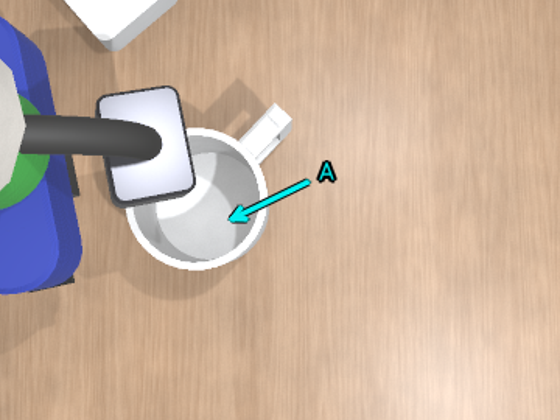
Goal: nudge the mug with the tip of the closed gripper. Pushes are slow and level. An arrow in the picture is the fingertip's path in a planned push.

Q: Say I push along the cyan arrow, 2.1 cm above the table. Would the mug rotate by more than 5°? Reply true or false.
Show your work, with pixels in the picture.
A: The push goes from [307, 182] to [232, 218].
In the picture, it goes mostly left.
The center of mass is at [212, 194].
The push's line passes below the center of mass.
Pushing left, below the center of mass, turns it clockwise.
Answer: true
